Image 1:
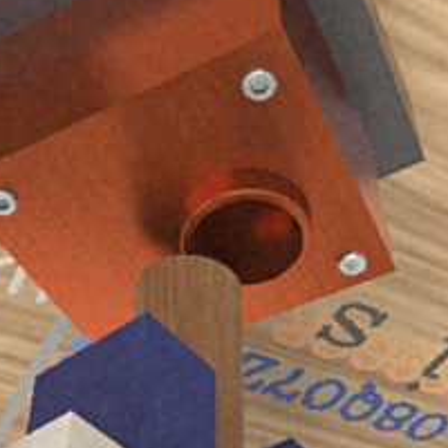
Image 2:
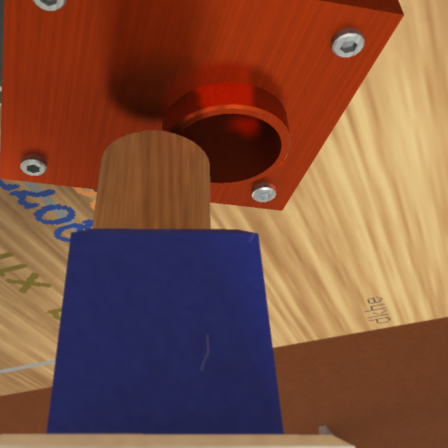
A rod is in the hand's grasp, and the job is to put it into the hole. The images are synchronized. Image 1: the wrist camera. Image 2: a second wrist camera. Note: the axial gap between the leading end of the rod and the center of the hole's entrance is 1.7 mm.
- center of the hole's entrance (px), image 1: x=247, y=244
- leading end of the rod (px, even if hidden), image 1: x=188, y=285
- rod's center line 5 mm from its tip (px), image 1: x=187, y=311
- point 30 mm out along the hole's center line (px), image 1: x=261, y=410
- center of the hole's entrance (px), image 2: x=226, y=150
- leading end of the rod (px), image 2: x=155, y=157
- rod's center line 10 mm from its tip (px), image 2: x=152, y=214
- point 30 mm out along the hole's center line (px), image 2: x=245, y=344
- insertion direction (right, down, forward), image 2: [-0.01, -0.76, 0.65]
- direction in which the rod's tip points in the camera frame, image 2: [0.04, -0.75, 0.66]
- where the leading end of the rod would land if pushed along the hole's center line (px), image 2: x=155, y=149
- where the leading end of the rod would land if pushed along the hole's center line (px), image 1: x=188, y=277

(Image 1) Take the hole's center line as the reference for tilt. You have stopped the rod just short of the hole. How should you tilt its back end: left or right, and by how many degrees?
Right, 3°

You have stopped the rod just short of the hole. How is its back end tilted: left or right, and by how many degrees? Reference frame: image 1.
Left, 3°

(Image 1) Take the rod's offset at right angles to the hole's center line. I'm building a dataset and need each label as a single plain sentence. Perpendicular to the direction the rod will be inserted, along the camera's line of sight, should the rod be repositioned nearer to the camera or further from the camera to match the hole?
It should be repositioned nearer to the camera.

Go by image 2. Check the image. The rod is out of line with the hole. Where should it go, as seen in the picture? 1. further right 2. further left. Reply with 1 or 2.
1

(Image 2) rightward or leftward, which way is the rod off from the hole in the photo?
leftward
